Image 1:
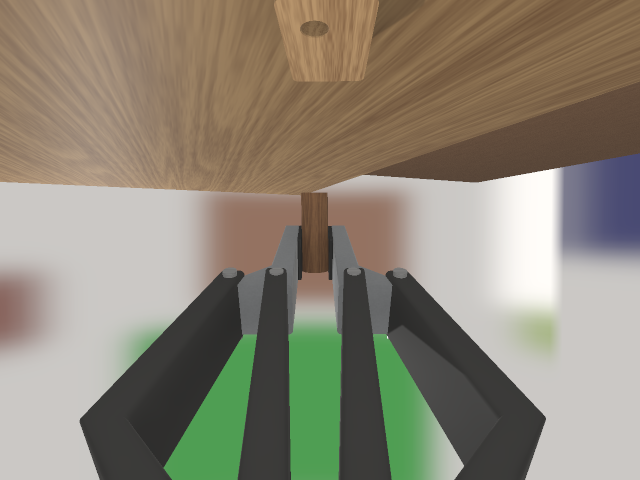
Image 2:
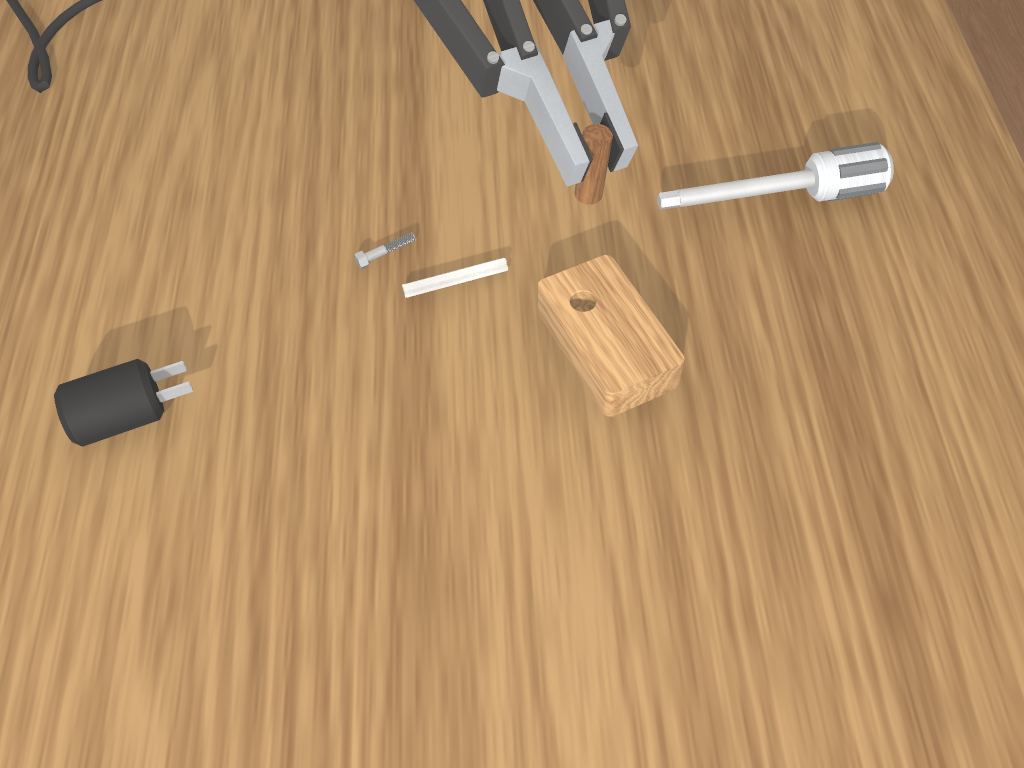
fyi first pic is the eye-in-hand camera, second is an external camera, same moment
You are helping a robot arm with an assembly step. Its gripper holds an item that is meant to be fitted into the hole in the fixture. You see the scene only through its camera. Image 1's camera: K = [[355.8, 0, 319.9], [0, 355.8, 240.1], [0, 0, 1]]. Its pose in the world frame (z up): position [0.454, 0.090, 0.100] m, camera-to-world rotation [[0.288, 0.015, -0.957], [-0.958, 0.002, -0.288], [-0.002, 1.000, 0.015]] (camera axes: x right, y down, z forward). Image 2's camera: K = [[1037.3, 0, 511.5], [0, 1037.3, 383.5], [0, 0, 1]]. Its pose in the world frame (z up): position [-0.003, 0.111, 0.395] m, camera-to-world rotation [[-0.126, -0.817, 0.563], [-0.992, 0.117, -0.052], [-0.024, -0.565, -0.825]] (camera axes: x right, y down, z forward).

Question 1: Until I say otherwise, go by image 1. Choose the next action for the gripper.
Tilt the item's back end 6° to the near side, pivoting on its tip. Then push it straight in.
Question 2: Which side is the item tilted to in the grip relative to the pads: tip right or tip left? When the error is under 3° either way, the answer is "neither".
neither
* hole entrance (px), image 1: (314, 29)
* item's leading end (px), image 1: (314, 192)
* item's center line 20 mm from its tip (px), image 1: (315, 237)
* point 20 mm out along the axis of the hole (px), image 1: (314, 75)
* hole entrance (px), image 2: (583, 300)
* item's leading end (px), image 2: (588, 193)
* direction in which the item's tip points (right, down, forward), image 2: [-0.04, 0.49, 0.87]
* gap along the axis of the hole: 71.2 mm
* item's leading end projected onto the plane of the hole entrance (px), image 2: (583, 301)
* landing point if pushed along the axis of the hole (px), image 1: (314, 29)
